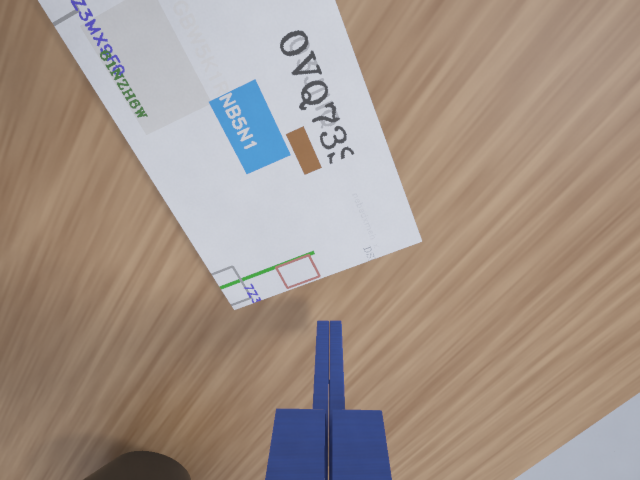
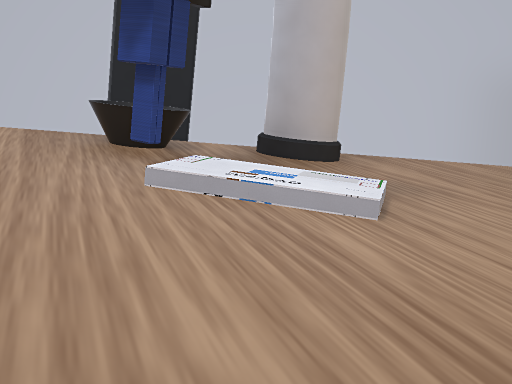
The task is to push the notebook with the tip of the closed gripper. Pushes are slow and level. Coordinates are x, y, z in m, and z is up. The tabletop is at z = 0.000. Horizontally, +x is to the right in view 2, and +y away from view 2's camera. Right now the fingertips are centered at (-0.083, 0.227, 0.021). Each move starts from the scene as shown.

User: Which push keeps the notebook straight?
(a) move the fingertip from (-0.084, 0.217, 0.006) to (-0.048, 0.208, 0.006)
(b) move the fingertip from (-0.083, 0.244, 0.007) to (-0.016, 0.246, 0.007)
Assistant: (a)
